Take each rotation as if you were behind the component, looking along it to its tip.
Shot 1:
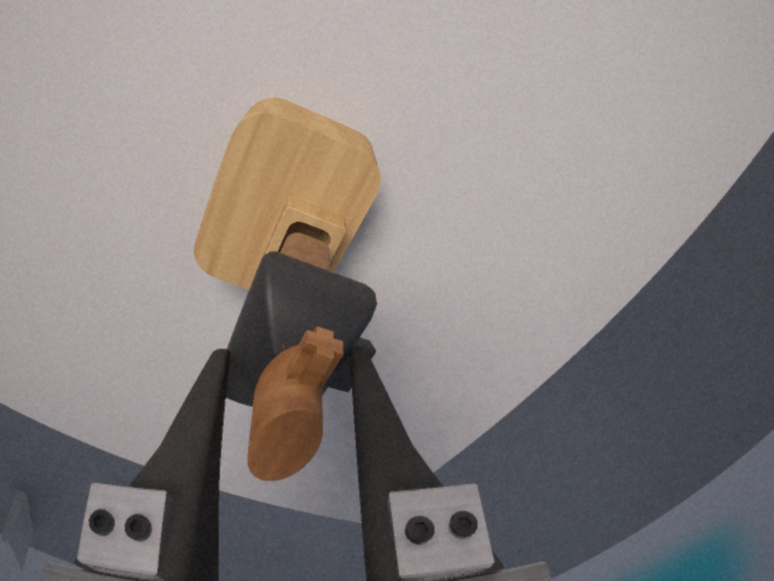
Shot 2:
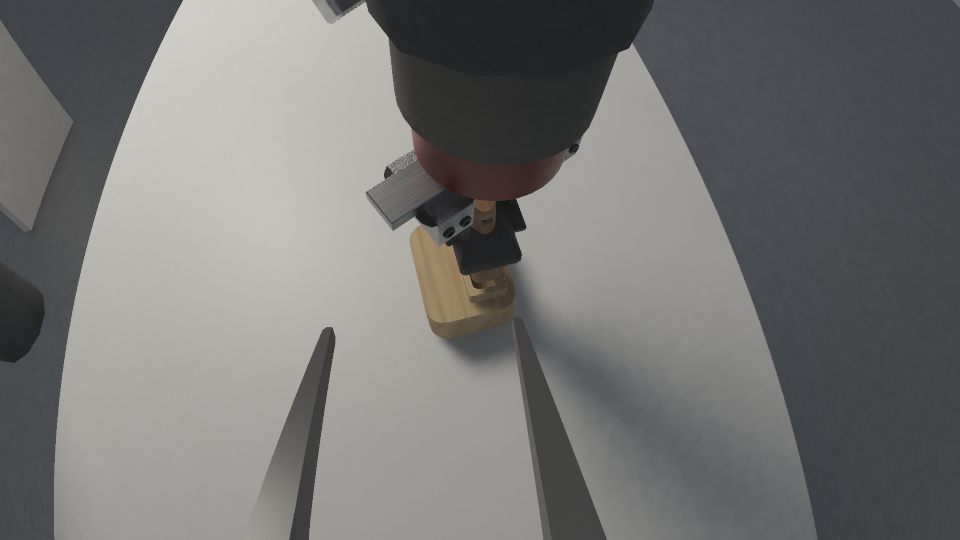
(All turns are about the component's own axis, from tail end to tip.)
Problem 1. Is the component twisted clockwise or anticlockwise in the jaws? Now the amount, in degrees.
clockwise, 24 degrees
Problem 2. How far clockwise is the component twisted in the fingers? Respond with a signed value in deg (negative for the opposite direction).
24
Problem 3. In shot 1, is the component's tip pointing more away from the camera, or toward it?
away
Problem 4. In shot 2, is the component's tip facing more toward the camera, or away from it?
away
